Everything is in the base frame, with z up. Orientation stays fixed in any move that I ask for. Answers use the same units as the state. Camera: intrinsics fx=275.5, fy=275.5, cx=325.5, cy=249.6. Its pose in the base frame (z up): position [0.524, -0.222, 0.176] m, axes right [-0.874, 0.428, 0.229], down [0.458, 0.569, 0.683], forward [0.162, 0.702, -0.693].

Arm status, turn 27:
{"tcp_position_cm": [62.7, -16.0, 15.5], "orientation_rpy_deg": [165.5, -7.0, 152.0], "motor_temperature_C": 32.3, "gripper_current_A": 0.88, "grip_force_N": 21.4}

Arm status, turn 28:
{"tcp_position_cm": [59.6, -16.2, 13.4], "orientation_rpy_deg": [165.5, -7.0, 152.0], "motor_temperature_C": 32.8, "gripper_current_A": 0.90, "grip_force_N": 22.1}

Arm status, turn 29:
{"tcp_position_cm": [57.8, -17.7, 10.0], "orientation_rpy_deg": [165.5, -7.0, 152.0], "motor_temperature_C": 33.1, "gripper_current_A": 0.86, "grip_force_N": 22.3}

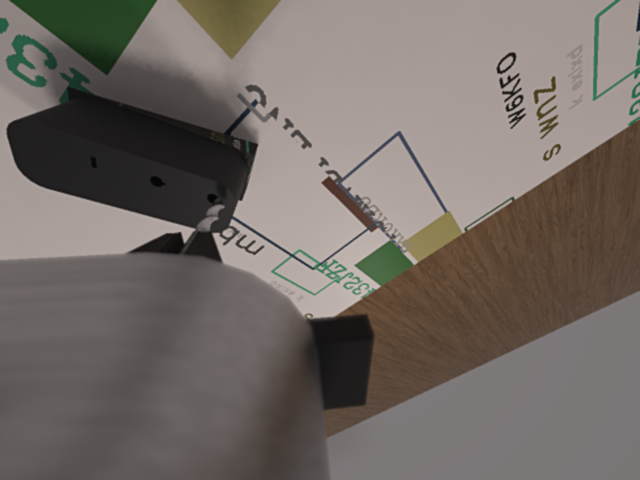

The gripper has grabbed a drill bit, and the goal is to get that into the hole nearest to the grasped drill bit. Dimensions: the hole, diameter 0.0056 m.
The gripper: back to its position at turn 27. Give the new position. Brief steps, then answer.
Now at [57.8, -17.7, 10.0]
Move by [4.9, 1.7, 5.5]
x: 57.8 + 4.9 = 62.7
y: -17.7 + 1.7 = -16.0
z: 10.0 + 5.5 = 15.5
Answer: [62.7, -16.0, 15.5]
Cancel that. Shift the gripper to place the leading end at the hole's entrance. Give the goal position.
[58.1, -17.9, 9.6]
